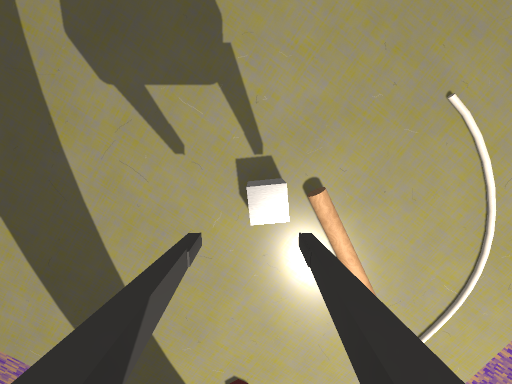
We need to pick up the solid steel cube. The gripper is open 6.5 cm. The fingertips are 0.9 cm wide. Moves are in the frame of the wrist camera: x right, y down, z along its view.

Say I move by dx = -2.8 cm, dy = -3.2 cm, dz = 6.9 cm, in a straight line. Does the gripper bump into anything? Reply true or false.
true
